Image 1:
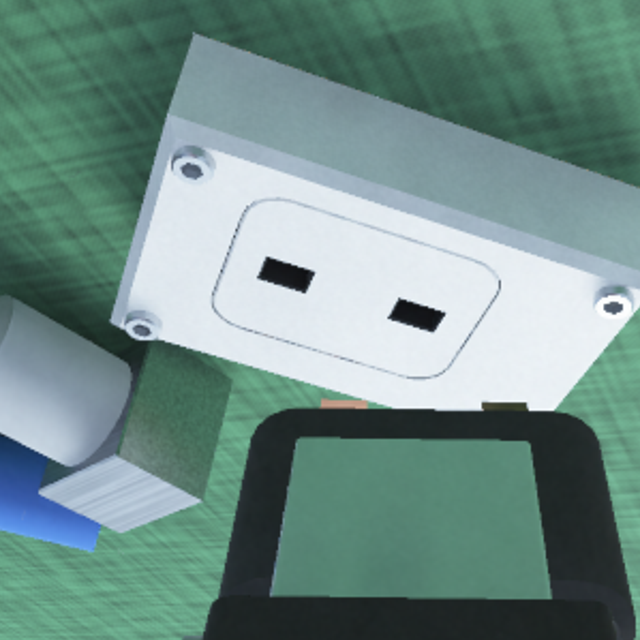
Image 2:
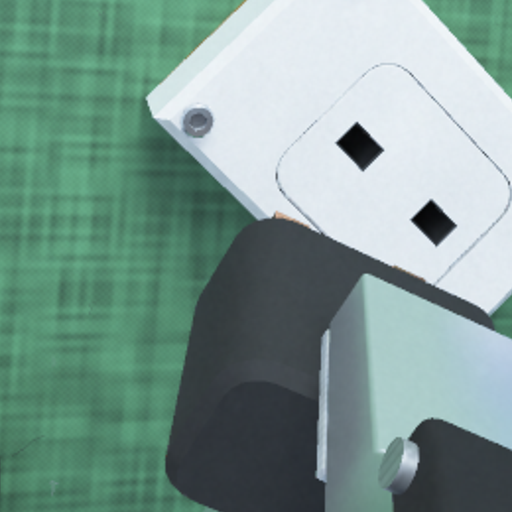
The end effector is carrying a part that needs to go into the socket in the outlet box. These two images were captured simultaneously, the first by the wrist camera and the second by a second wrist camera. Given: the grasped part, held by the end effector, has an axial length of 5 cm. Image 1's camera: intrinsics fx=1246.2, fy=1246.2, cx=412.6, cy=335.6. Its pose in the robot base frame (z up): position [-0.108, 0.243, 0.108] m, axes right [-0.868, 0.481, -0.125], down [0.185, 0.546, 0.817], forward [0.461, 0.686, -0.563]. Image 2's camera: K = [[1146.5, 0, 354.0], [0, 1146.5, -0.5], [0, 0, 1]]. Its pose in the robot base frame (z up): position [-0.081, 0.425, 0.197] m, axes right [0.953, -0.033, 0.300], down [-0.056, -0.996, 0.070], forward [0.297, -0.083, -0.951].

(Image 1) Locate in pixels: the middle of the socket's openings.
(352, 295)
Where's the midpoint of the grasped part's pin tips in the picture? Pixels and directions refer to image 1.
(424, 411)
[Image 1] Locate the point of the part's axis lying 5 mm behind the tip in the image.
(424, 431)
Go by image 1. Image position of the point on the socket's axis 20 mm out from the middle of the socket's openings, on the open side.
(334, 397)
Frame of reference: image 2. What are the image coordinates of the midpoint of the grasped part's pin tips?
(346, 252)
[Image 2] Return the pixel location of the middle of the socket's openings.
(397, 185)
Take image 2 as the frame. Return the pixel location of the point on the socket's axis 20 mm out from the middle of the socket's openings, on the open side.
(429, 216)
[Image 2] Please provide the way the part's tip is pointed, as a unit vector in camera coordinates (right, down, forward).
[0.00, -0.39, 0.92]
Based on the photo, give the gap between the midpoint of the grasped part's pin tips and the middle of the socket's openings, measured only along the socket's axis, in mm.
28 mm
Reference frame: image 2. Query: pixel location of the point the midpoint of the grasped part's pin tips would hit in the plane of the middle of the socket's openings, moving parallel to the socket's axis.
(311, 202)
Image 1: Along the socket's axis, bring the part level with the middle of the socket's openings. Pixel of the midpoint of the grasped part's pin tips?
(441, 260)
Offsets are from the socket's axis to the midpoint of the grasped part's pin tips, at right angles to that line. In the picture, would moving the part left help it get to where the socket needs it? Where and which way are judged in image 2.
No
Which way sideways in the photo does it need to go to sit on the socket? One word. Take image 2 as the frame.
right
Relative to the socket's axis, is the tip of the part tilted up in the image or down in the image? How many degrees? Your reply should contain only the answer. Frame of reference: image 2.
Up, 16 degrees
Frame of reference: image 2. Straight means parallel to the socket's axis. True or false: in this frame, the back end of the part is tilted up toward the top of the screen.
False
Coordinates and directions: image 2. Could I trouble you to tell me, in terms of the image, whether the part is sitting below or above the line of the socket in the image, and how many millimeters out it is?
Below, 2 mm
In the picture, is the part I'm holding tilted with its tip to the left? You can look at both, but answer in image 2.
No
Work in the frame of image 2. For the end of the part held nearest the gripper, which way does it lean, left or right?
left
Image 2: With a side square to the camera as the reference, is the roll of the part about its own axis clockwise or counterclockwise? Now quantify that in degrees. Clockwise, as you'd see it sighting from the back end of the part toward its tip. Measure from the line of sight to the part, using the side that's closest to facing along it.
Clockwise, 28 degrees
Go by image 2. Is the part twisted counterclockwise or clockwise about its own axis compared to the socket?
Counterclockwise
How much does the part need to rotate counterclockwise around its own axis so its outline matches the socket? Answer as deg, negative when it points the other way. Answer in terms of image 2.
-21
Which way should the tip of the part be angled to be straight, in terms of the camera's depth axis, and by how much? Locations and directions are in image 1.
Toward the camera, 21°
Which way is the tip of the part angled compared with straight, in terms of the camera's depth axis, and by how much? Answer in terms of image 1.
Away from the camera, 21°
